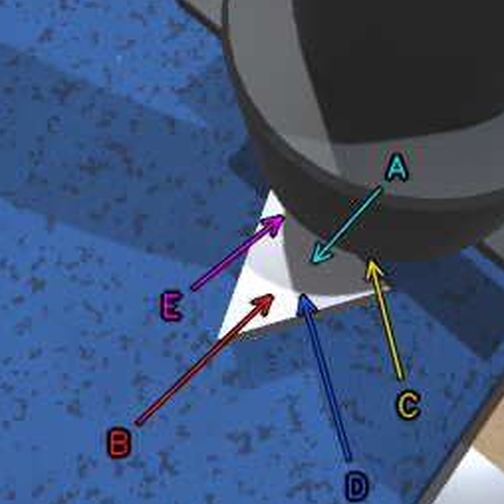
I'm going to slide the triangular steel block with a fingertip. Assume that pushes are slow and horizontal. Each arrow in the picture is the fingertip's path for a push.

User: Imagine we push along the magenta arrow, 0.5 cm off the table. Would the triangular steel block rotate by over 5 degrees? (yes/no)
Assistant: yes
